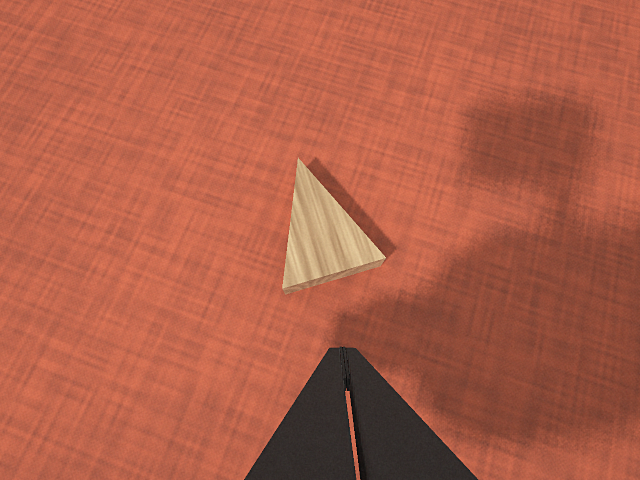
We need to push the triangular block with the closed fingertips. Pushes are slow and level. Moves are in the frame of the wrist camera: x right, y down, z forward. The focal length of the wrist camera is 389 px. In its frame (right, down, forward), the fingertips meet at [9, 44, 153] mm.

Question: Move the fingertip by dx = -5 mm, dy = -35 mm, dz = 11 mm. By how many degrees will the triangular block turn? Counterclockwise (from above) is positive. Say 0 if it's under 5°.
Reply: 0

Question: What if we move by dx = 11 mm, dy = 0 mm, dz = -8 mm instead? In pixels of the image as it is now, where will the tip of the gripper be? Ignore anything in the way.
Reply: [374, 357]

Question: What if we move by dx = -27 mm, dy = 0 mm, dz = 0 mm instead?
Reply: [274, 351]

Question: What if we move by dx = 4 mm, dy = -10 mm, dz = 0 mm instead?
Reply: [352, 327]
